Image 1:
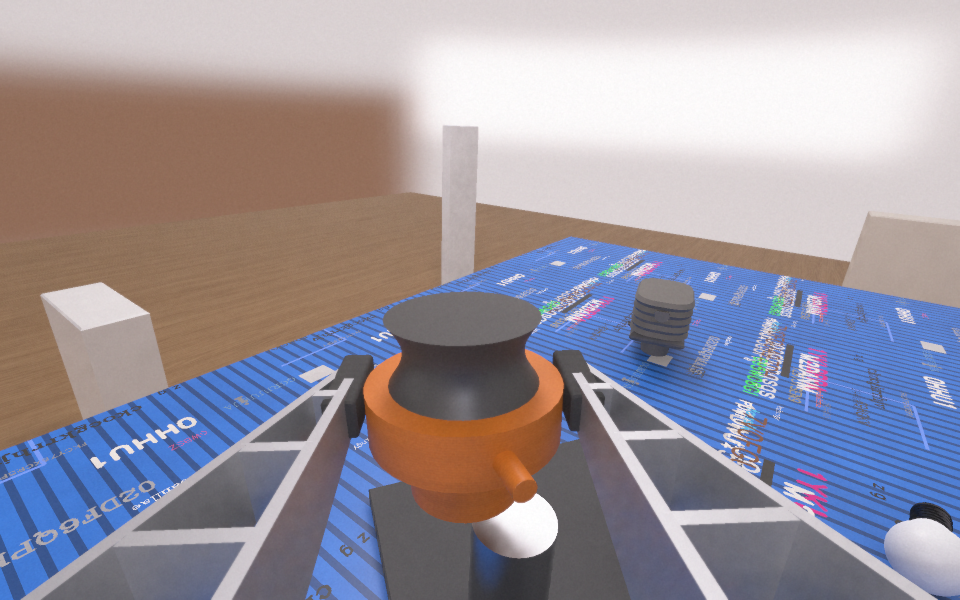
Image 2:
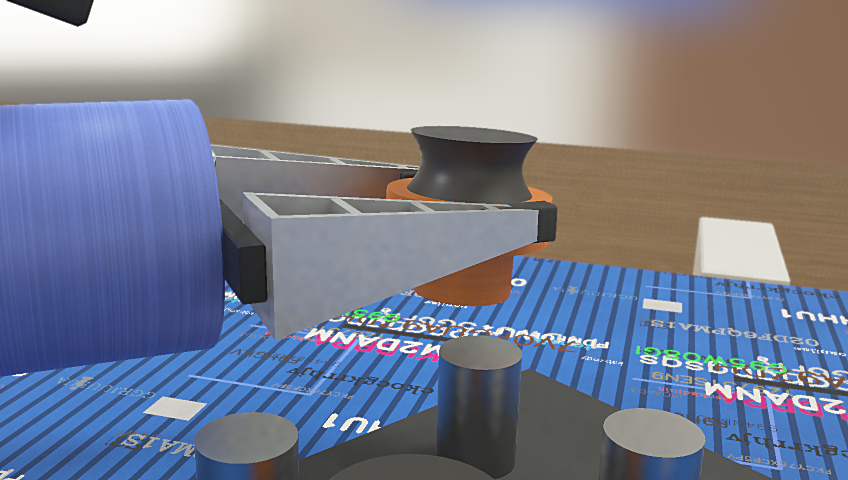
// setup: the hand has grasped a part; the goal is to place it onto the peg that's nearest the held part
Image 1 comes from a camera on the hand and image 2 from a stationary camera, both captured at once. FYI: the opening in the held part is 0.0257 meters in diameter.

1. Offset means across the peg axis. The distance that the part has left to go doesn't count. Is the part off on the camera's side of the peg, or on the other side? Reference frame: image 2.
the other side
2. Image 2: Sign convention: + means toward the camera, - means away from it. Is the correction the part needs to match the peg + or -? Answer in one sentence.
The correction is +.
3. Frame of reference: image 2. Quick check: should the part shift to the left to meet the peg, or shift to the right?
It should shift to the right.
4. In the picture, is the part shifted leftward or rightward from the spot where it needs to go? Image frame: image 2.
It's shifted leftward.
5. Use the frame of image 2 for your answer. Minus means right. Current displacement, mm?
6.6 mm
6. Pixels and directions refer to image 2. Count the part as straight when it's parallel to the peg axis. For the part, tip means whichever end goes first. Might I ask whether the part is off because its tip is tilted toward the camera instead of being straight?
Yes
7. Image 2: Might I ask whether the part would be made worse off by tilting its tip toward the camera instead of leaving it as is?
Yes
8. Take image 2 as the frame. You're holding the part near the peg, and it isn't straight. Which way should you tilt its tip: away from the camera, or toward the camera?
away
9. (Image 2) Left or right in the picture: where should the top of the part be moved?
Left
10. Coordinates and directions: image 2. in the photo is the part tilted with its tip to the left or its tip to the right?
left
